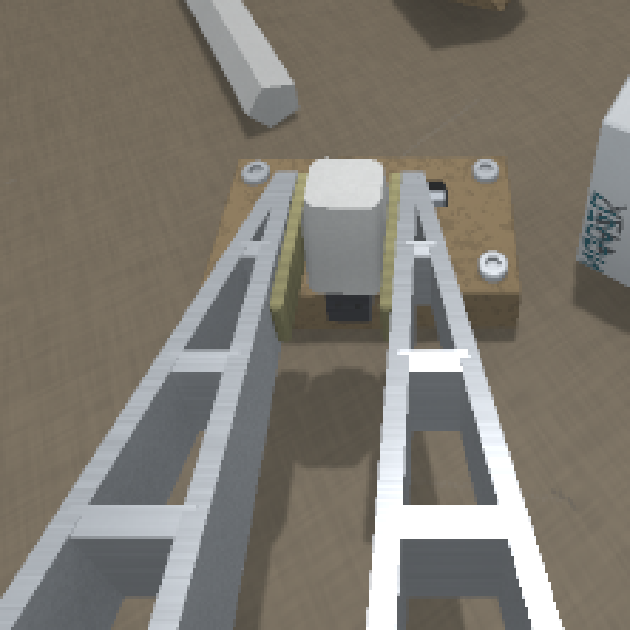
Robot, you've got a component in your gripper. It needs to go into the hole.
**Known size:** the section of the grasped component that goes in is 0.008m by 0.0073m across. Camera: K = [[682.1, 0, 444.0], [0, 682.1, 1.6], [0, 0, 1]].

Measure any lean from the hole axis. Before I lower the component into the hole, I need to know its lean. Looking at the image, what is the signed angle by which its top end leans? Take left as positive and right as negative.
-3°

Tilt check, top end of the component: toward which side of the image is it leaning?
Right

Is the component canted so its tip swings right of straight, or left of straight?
Left

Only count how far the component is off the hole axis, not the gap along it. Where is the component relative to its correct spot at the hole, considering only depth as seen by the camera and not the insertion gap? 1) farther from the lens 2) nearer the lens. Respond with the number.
2

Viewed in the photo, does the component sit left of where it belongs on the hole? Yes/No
Yes
